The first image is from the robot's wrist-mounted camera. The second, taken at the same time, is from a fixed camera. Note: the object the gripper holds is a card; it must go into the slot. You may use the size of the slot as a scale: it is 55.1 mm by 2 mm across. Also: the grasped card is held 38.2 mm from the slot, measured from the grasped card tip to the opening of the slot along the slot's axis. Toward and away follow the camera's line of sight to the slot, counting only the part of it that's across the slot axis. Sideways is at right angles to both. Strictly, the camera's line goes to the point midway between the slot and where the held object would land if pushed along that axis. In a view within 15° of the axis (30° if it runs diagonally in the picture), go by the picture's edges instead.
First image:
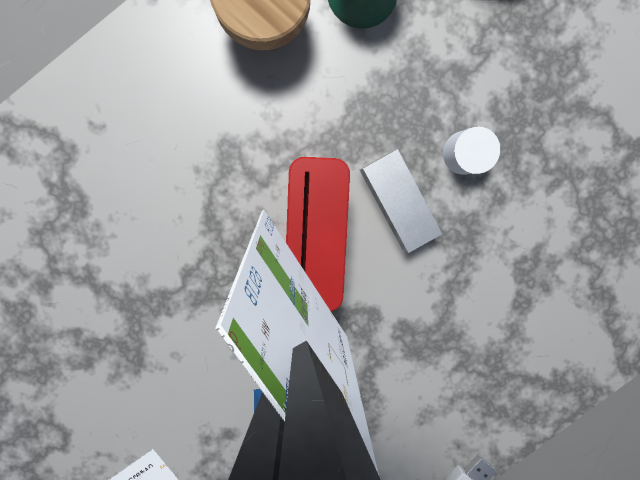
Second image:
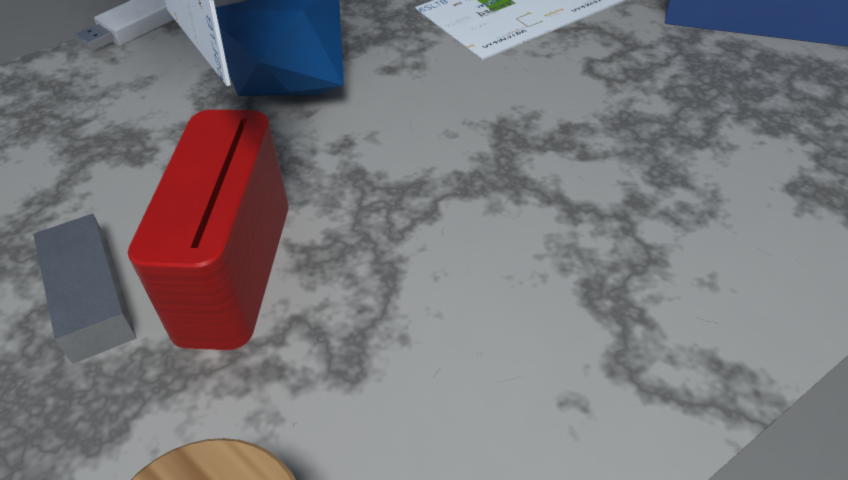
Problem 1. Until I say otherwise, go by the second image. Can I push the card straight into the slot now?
No. Swing the card's back end 4° left and 7° closer to the camera, pivoting on its tip. Twist it 34° clockwise, as seen from its back end. Move the card 4.1 mm left and 8.2 mm closer to the camera. Then guide it straight in.
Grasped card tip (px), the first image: (306, 275)
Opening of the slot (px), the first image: (304, 236)
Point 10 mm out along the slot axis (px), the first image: (305, 239)
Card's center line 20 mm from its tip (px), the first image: (307, 298)
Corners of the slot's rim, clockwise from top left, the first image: (304, 172), (309, 172), (304, 299), (299, 299)
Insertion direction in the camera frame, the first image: [-0.04, -0.11, 0.99]
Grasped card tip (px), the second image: (196, 44)
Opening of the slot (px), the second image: (221, 177)
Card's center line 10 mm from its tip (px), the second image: (187, 6)
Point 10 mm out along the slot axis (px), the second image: (213, 151)
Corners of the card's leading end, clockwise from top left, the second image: (168, 12), (172, 11), (228, 83), (225, 84)
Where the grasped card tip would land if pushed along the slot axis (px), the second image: (229, 156)
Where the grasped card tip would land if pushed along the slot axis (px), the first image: (303, 258)
